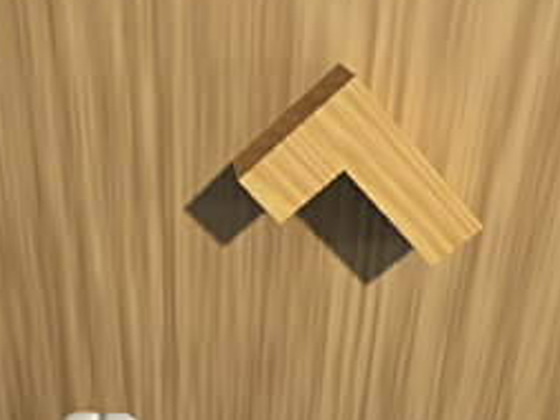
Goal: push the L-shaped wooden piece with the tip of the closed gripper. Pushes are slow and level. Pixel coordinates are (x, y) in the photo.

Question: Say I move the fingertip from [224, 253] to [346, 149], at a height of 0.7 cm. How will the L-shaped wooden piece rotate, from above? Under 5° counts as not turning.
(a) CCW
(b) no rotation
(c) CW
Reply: c
